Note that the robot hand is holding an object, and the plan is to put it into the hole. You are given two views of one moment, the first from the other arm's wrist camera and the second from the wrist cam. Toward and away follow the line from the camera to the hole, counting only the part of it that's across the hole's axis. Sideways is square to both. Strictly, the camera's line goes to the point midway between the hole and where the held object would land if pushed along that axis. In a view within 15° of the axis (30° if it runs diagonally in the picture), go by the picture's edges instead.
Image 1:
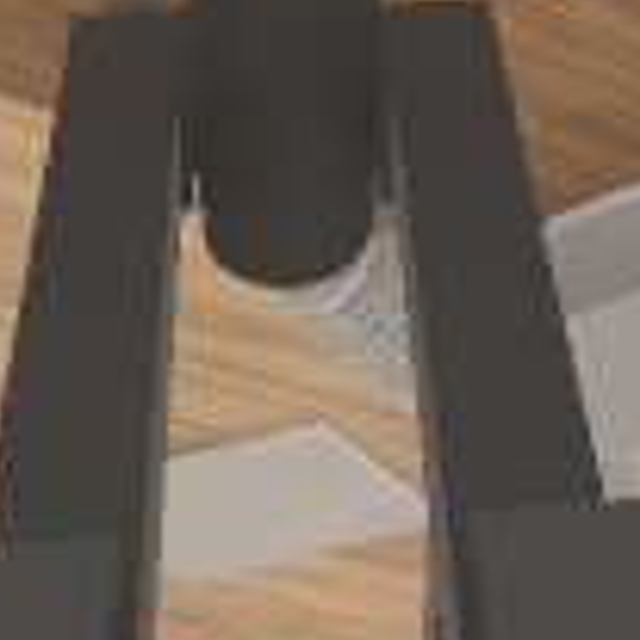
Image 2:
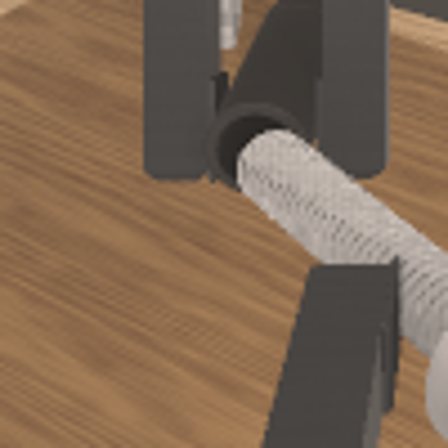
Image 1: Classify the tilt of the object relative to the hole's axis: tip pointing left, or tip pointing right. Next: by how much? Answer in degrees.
34° left
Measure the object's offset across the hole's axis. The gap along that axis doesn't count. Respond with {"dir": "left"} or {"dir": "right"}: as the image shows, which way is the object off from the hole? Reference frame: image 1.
{"dir": "right"}
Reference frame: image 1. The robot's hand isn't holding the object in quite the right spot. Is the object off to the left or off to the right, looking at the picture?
It's off to the right.
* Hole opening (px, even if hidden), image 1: x=288, y=220
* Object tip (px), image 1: x=321, y=255
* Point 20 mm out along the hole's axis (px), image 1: x=292, y=378
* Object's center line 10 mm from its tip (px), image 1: x=388, y=315
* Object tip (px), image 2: x=270, y=163
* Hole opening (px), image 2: x=256, y=150
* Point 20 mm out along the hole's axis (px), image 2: x=227, y=220
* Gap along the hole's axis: 4.3 mm
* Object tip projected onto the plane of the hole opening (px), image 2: x=275, y=150
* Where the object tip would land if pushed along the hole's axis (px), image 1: x=320, y=219
